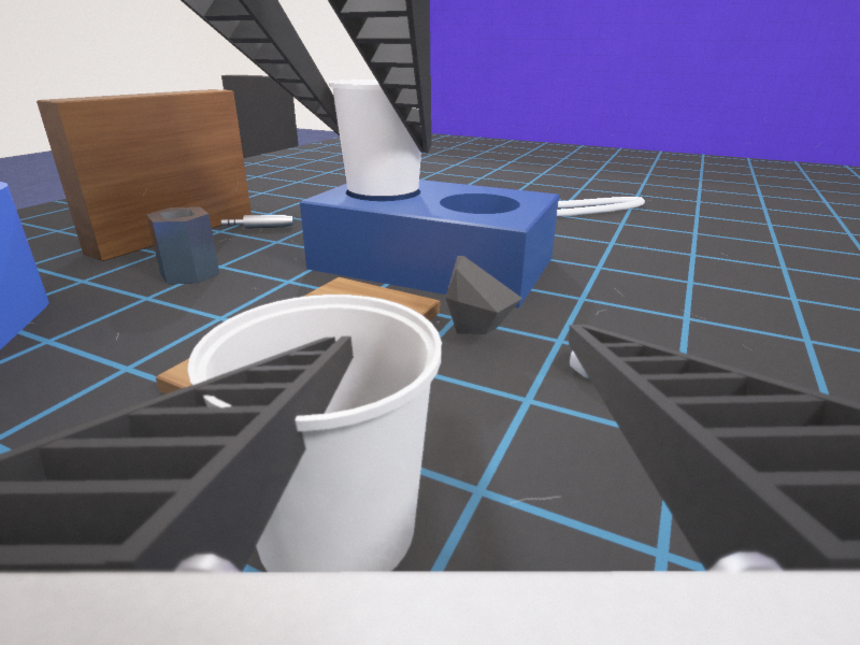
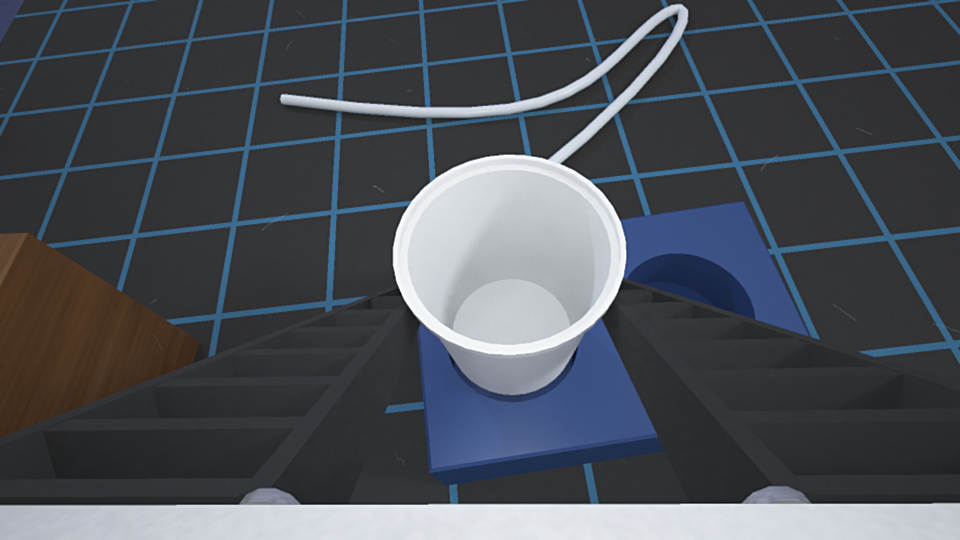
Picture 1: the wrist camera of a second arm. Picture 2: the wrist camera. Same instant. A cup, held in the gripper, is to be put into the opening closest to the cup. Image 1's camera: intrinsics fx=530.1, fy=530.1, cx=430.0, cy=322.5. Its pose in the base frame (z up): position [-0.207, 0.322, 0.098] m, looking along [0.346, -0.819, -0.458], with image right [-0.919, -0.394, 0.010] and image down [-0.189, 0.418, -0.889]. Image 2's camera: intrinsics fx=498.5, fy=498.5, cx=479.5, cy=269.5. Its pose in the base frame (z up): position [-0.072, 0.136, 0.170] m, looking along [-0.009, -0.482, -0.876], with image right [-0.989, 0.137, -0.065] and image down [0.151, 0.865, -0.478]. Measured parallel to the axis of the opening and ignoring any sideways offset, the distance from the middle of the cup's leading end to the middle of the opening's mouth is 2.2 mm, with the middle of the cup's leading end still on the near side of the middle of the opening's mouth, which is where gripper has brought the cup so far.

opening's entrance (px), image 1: (383,191)
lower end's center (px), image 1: (383,187)
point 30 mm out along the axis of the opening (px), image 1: (381,128)
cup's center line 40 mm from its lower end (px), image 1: (380,101)
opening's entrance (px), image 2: (511,336)
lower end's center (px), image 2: (511,332)
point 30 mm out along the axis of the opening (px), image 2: (510,290)
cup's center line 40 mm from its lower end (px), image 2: (508,264)
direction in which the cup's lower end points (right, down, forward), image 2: [0.07, 0.48, 0.88]
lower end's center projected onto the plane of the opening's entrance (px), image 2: (511,335)
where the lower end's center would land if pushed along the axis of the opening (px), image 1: (383,191)

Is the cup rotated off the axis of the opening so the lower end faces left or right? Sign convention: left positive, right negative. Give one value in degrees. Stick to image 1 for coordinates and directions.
-0.2

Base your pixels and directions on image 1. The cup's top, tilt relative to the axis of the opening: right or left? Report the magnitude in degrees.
left, 0.2 degrees

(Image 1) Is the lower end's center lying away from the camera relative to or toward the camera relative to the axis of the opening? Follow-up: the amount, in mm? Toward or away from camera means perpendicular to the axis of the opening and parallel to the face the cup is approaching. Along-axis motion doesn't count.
away, 0.3 mm

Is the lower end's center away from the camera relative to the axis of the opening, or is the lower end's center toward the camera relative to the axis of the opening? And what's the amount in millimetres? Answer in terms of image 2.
away, 0.3 mm
